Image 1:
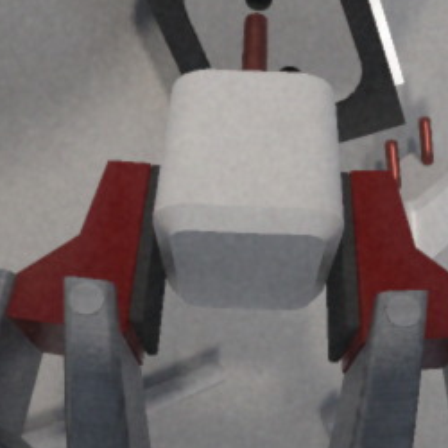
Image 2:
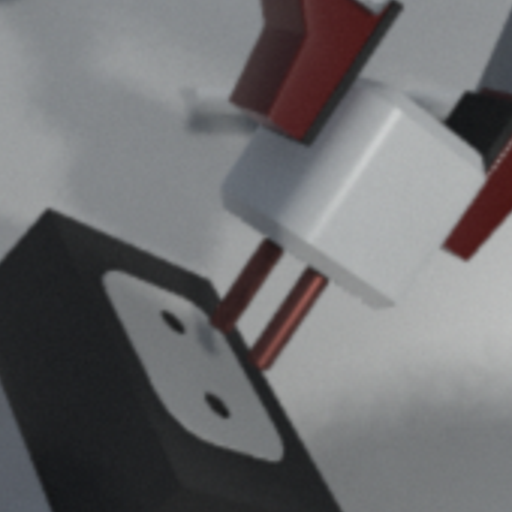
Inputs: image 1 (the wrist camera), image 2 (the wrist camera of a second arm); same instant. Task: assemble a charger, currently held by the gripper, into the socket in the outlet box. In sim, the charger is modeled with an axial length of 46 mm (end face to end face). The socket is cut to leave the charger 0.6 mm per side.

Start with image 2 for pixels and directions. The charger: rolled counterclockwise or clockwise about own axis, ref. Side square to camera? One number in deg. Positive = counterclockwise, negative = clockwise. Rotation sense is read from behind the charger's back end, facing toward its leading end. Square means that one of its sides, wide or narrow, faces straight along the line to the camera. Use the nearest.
+27

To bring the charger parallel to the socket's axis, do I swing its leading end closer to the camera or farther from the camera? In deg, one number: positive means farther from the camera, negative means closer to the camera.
+16

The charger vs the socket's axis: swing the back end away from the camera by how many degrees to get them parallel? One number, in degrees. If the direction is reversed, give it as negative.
-16

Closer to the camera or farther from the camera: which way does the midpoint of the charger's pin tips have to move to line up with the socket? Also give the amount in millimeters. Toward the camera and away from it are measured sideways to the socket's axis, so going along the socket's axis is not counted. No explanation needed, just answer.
closer, 2.4 mm

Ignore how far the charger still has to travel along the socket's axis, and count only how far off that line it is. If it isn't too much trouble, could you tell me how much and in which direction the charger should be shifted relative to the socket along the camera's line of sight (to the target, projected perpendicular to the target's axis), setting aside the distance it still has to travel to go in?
2.4 mm toward the camera

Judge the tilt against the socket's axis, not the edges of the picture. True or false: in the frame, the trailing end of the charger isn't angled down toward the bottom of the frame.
True

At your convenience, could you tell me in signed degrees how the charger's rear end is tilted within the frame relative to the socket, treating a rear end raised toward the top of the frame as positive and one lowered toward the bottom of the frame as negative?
+11°

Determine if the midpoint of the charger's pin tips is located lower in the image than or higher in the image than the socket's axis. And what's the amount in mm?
lower, 2.8 mm

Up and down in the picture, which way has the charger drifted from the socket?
Down

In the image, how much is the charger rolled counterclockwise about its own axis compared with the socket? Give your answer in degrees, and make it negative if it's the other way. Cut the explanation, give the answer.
-23
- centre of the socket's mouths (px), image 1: [274, 39]
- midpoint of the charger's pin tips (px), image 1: [254, 55]
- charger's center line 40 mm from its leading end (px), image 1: [247, 241]
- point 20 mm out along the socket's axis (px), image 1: [270, 88]
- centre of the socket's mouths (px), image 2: [194, 362]
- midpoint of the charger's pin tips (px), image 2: [235, 346]
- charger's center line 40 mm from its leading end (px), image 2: [374, 141]
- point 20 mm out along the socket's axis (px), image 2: [277, 280]
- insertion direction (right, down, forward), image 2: [-0.65, 0.66, 0.37]
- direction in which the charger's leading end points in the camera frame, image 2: [-0.56, 0.83, 0.10]
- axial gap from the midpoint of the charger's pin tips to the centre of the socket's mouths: 6.2 mm
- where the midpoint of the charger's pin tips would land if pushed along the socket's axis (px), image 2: [210, 371]
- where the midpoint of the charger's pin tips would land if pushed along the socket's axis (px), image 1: [256, 41]

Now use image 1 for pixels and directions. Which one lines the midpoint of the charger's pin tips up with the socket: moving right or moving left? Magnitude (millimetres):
right, 3.6 mm

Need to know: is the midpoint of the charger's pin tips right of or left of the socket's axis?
left
